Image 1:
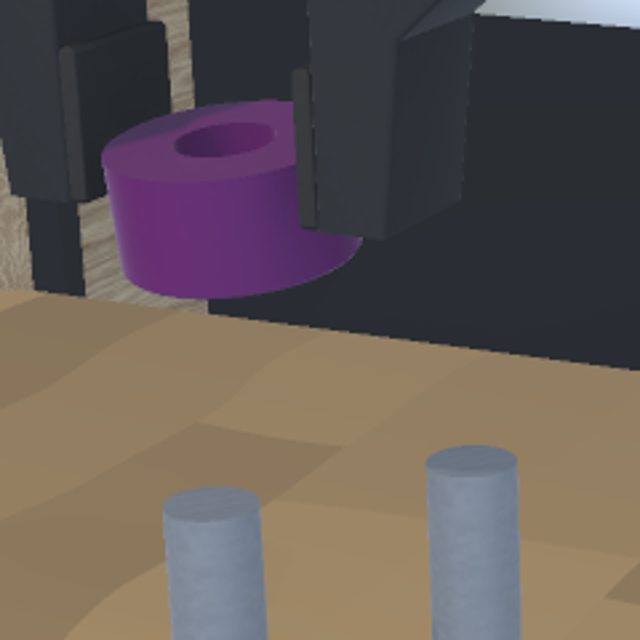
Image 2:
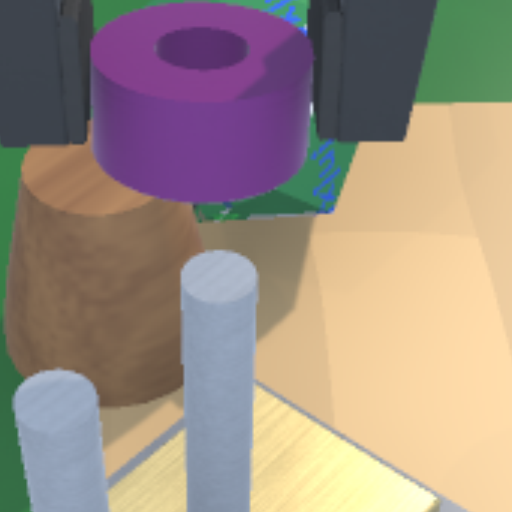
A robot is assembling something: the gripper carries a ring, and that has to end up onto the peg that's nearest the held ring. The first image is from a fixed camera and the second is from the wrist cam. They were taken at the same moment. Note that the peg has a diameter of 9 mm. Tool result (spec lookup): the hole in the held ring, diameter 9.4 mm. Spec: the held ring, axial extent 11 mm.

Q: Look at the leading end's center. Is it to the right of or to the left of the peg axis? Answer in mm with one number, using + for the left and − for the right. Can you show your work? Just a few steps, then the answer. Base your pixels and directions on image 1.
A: Leading end at (243, 253), peg at (211, 503)
Gap along the axis ≈ 23.2 mm
Pushed straight on, it lands at (258, 488)
Its miss has a component of 48.0 px to the right
Scale that way ≈ 10.81 px/mm
Offset = 48.0 / 10.81 = 4.4 mm
Final answer: -4.4
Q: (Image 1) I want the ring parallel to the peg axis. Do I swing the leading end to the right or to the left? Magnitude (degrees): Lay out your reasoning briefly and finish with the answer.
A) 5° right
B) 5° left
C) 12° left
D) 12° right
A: Leading end at (243, 253)
10 mm back along its center line: (226, 151)
If it were straight, that would be at (236, 147)
The difference has a component of 10.3 px to the left
At about 11.26 px/mm, that's 10.3 / 11.26 = 0.9 mm
Its rear end leans asin(0.9 / 10) = 5° that way, so its leading end points to the right
Final answer: B
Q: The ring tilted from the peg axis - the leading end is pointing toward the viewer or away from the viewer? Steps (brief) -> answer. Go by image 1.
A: Leading end at (243, 253)
10 mm back along its center line: (226, 151)
If it were straight, that would be at (236, 147)
The difference has a component of 2.1 px toward the viewer
At about 2.62 px/mm, that's 2.1 / 2.62 = 0.8 mm
Its rear end leans asin(0.8 / 10) = 5° that way, so its leading end points away from the viewer
Final answer: Away
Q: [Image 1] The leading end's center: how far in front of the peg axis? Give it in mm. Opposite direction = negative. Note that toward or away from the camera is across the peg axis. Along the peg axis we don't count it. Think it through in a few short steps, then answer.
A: Image 1: leading end at (243, 253), peg at (211, 503)
Image 2: leading end at (199, 145), peg at (218, 276)
Let g be the gap along the axis, d the offset away from image 1's camera, and s the offset to the right in image 1
s ≈ 4.4 mm
In image 1 it looks 22.7 mm out along the axis: 0.93 g + 0.37 d = 22.7
In image 2 it looks 13.3 mm out along the axis: 0.72 g - 0.57 d - 0.39 s = 13.3
Solving: g = 23.2 mm, d = 3.0 mm
Final answer: -3.0
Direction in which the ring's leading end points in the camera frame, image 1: [0.07, 0.90, 0.43]
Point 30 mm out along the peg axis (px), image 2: (218, 62)
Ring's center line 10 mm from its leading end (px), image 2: (201, 57)
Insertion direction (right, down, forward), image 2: [0.03, 0.84, 0.54]
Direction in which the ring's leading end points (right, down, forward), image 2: [-0.01, 0.90, 0.43]
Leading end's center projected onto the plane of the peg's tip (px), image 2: (202, 307)
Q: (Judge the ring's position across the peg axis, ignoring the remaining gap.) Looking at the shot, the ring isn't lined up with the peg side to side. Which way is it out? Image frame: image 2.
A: Left
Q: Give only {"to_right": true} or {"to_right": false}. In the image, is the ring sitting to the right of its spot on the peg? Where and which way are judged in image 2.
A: {"to_right": false}
